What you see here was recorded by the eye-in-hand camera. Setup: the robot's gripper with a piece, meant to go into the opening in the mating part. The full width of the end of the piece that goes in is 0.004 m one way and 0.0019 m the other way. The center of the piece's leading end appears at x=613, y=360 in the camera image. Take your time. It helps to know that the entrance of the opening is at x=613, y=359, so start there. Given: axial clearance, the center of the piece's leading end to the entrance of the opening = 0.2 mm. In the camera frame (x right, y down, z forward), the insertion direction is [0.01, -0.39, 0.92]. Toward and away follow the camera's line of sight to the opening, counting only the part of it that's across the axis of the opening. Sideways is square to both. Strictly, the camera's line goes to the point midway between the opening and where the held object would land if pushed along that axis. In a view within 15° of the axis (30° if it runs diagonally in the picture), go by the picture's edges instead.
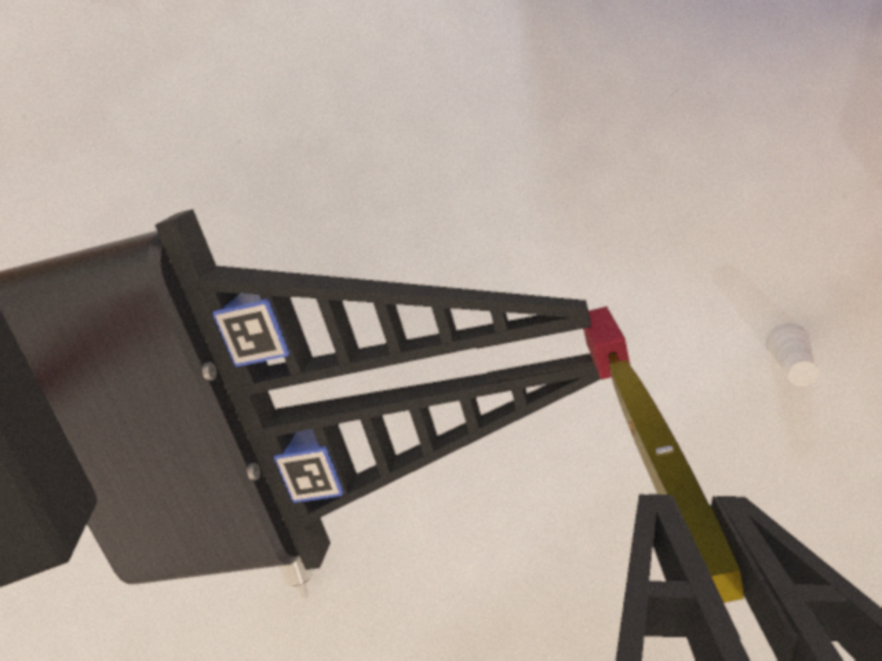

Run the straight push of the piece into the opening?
Yes. It's lined up and straight, so slide it straight in.
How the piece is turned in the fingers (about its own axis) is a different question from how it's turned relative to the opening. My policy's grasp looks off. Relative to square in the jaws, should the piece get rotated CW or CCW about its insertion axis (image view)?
CW
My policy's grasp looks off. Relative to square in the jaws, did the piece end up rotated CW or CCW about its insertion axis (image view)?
CCW
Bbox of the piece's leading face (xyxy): [609, 352, 618, 367]
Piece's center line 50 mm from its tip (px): x=669, y=471
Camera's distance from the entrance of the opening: 18.3 cm
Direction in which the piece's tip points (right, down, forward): [0.01, -0.39, 0.92]
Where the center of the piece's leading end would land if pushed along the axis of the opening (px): x=613, y=359
